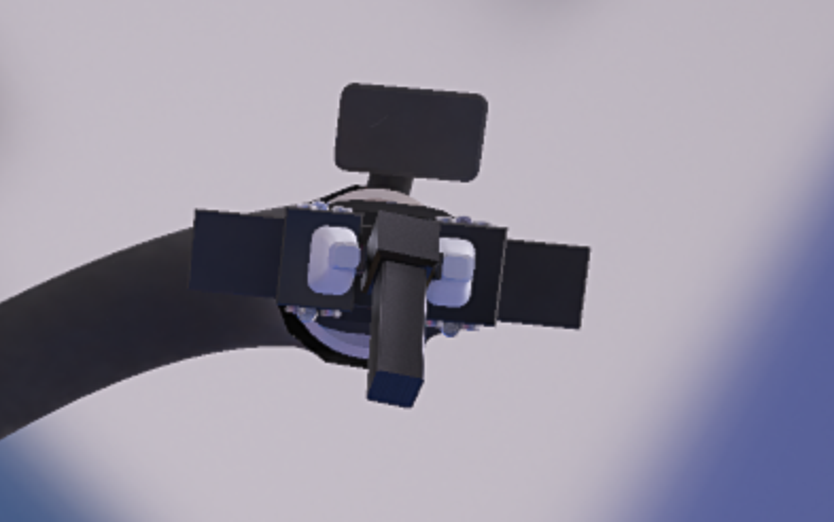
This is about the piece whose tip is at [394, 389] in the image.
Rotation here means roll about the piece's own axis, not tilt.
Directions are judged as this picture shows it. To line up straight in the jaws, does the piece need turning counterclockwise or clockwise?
Counterclockwise
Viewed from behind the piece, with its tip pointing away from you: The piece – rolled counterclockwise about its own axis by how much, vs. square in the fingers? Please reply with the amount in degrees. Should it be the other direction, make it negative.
8.0
